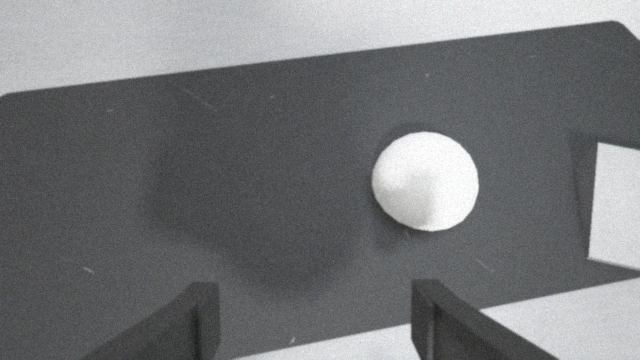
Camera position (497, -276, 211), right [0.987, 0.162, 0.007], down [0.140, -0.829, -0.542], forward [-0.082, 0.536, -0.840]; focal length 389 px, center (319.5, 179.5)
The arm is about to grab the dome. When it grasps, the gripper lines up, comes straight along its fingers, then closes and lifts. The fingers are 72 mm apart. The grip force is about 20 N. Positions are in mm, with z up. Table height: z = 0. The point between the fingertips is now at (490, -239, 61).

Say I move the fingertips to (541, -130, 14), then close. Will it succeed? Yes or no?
Yes
